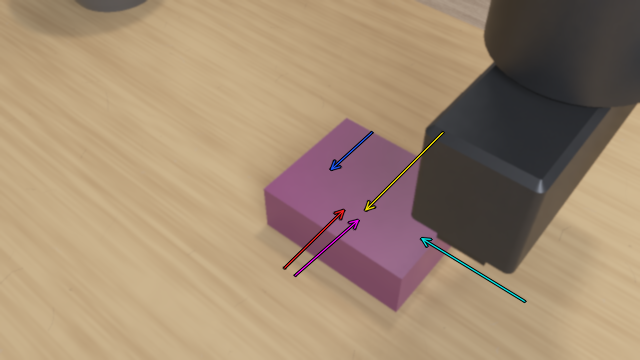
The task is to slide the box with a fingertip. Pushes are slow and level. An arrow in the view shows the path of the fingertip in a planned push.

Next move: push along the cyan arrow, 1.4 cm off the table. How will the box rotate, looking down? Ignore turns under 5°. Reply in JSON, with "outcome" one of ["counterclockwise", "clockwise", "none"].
{"outcome": "none"}
